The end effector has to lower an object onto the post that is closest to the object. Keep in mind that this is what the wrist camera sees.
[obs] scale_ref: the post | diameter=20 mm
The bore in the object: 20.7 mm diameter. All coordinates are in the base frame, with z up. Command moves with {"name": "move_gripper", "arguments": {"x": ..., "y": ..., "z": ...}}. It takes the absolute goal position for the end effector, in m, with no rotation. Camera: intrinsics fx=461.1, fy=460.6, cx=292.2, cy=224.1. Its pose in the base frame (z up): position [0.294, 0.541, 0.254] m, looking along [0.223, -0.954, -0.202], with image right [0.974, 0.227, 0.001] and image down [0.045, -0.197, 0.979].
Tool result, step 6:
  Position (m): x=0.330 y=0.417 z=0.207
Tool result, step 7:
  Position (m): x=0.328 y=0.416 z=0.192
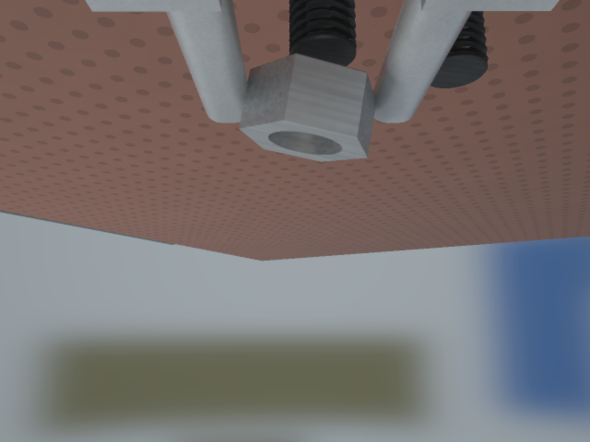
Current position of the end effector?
x=0.328 y=0.416 z=0.192

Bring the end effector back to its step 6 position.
{"name": "move_gripper", "arguments": {"x": 0.330, "y": 0.417, "z": 0.207}}
